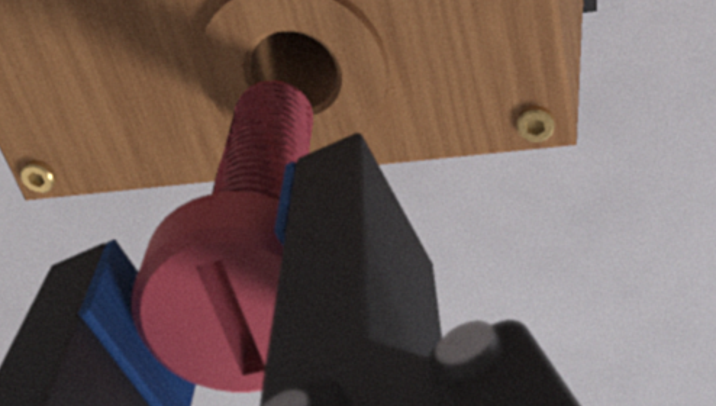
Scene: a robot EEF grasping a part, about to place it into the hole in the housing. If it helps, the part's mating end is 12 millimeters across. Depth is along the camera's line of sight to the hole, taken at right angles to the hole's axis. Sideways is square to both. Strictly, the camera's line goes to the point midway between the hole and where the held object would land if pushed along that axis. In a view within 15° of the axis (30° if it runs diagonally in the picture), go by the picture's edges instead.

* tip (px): (274, 115)
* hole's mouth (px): (292, 74)
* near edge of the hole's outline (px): (307, 38)
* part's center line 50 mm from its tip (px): (234, 307)
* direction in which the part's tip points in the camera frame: [0.00, -0.56, 0.83]
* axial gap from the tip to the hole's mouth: 5 mm
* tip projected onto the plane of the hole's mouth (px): (280, 99)

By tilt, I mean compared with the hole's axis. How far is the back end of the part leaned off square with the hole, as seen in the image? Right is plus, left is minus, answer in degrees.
5°

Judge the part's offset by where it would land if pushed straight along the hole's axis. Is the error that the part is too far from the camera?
Yes

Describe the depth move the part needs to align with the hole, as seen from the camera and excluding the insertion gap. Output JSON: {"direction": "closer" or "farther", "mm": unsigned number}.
{"direction": "closer", "mm": 5}

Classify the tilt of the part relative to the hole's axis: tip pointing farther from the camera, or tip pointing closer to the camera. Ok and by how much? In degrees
farther, 9°

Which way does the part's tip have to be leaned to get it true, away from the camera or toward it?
Toward
